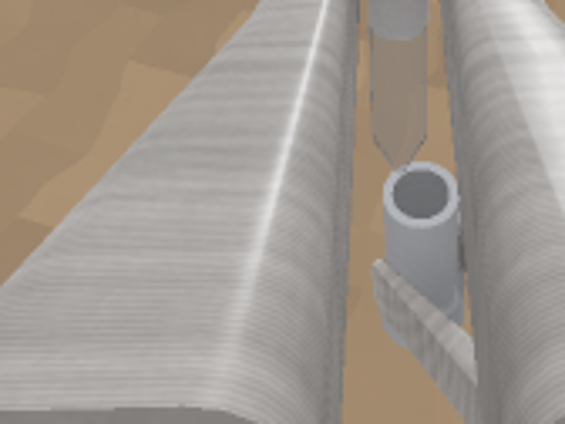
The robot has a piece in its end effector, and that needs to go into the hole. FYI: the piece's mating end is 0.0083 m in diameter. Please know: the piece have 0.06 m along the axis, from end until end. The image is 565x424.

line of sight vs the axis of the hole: 34 degrees
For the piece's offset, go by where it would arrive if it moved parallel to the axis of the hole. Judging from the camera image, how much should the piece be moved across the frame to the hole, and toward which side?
3 mm toward the right
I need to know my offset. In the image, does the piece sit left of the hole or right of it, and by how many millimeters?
Left of it, 3 mm
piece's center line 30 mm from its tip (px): (398, 17)
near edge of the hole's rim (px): (421, 219)
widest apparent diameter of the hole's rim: 57 px
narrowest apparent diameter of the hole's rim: 49 px
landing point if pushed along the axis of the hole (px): (402, 258)
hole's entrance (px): (420, 193)
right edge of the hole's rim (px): (449, 193)
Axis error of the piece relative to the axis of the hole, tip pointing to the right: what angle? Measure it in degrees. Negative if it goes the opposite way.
-1
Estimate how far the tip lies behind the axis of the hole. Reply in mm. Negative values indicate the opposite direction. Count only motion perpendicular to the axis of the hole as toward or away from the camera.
-12
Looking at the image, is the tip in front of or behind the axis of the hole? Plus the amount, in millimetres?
in front, 12 mm
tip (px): (399, 167)
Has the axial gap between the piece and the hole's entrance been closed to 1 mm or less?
no
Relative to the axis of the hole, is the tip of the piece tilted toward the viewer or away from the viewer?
toward
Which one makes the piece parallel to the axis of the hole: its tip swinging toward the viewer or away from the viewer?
away
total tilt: 7 degrees
